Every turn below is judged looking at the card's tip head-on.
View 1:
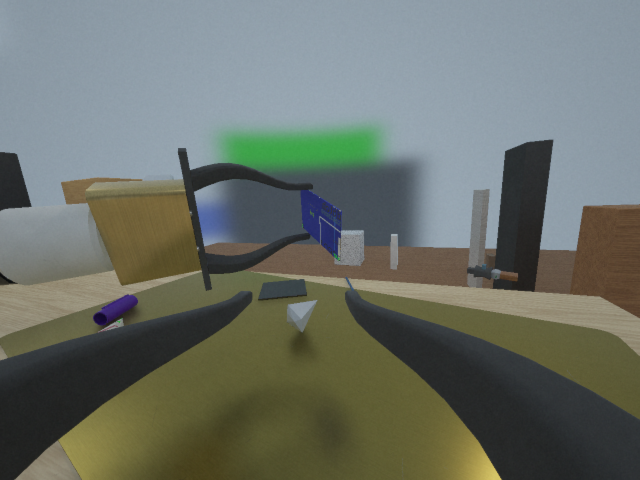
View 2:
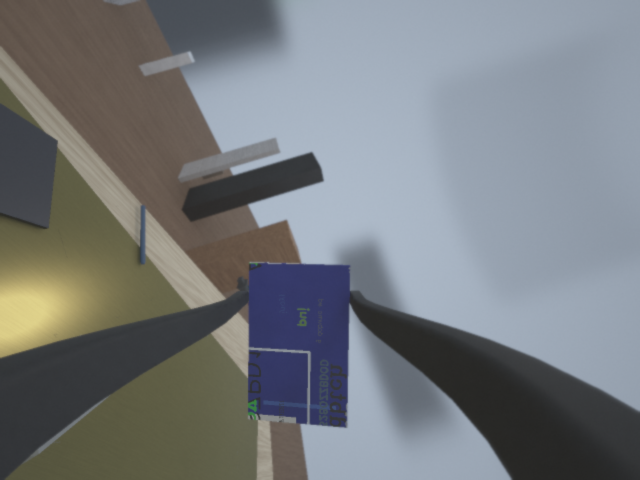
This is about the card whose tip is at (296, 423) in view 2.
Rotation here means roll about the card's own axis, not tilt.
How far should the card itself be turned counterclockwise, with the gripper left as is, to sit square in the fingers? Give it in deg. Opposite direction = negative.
-6
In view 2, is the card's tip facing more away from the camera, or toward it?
Away
